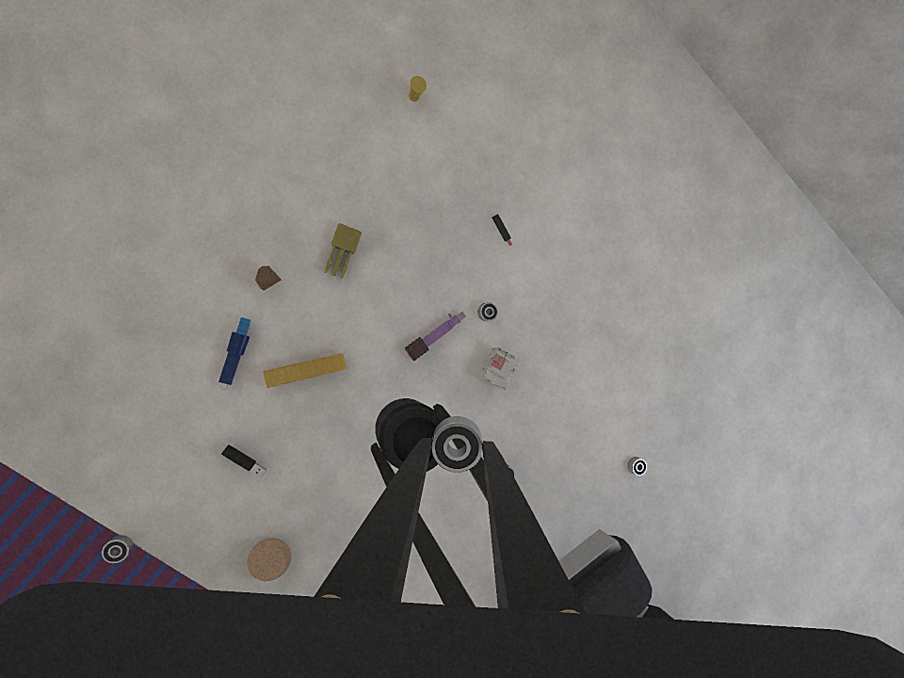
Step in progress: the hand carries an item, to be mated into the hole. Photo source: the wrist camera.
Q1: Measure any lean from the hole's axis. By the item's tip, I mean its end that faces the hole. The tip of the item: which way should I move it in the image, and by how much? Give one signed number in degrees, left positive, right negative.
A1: 15°
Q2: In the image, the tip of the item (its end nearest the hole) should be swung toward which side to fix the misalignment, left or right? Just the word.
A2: left
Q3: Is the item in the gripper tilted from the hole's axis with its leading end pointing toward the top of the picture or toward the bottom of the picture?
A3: Up
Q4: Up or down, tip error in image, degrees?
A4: Up 9°
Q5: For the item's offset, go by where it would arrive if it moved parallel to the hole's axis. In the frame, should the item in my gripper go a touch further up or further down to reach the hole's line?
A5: down
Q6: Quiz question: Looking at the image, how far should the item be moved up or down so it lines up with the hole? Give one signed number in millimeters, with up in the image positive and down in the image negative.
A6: -2.4 mm
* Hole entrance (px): (417, 441)
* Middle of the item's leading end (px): (457, 440)
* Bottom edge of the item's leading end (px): (457, 463)
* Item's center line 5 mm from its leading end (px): (457, 444)
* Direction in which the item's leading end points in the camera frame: [0.03, -0.10, 0.99]
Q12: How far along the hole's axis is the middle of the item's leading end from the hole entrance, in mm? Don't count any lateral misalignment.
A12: Unclear from nearly end-on: about 3 to 24 mm. A side view would help.
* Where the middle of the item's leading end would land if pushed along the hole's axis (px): (449, 434)
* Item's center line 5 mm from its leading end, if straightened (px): (460, 442)
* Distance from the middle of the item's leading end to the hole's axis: 14.6 mm
